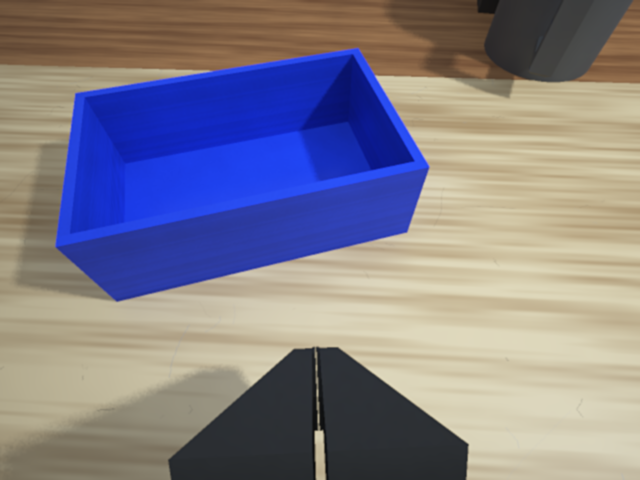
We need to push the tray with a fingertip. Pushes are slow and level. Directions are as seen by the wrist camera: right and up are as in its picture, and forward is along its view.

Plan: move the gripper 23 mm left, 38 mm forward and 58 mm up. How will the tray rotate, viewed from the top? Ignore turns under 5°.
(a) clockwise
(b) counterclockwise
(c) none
c
